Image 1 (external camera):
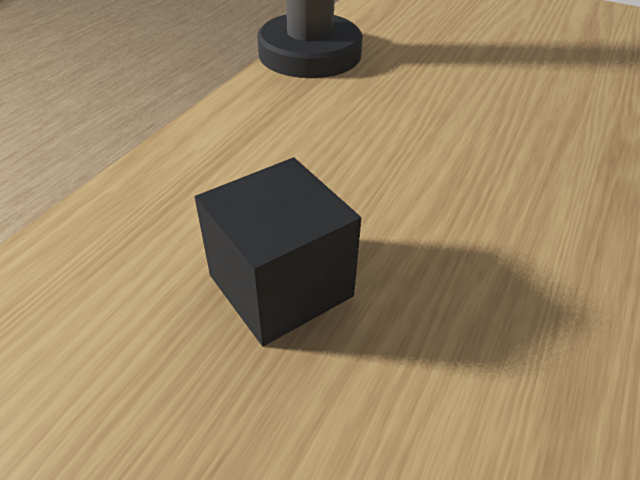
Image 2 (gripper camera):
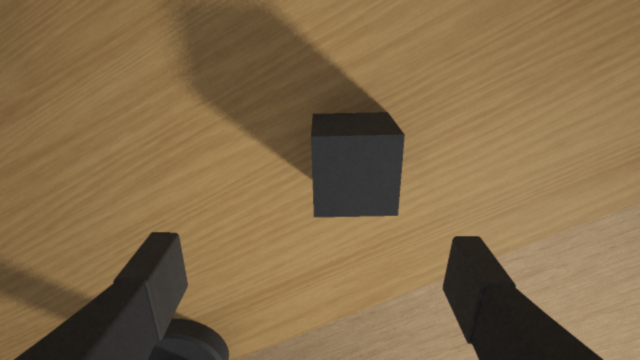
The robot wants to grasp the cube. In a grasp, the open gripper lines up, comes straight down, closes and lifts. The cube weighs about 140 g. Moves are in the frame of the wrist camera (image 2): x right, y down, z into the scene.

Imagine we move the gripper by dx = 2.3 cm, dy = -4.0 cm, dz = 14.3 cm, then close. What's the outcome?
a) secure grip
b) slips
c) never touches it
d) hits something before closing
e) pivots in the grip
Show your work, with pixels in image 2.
Open fingertips: [296, 155] and [404, 157]
Their height above the table: 1.6 cm
Way in: clear.
The fingers overlap it by 3.7 cm from their tips.
Width at the pads: 5.3 cm
Once gripped, the pads press on it head-on.
Weight: about 140 g
Center of mass: [352, 161], 0.1 cm horizontally from the middle of where it's gripped
The pads can hold that.
Answer: a

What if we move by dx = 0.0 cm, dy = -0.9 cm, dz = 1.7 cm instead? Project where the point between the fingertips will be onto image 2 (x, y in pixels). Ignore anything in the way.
[316, 224]

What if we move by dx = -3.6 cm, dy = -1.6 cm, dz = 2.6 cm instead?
[217, 200]

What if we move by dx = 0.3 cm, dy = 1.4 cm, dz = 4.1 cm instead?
[324, 272]

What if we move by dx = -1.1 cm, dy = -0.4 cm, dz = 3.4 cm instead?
[288, 230]
